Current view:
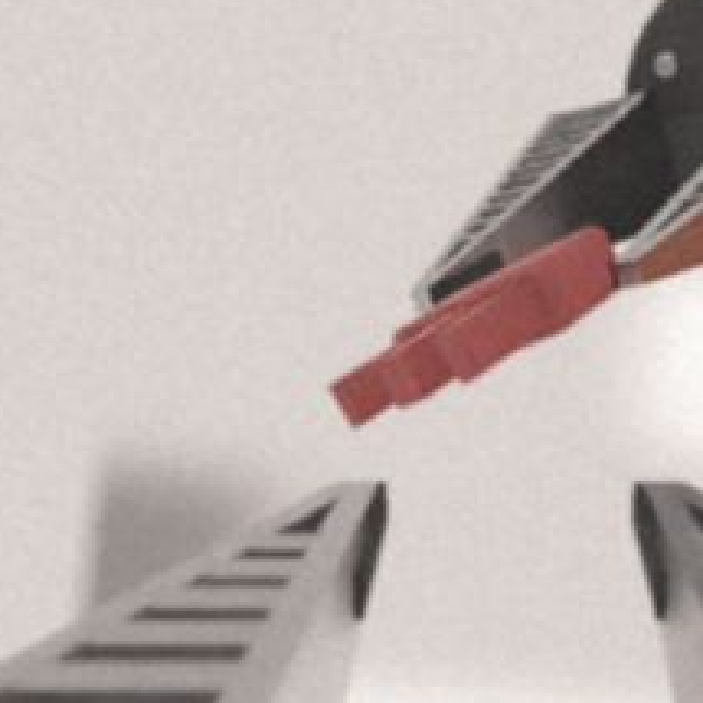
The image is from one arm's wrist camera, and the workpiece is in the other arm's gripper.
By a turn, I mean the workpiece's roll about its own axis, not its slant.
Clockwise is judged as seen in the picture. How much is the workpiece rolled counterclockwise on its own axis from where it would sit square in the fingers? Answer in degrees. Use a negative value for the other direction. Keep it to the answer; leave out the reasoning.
+14
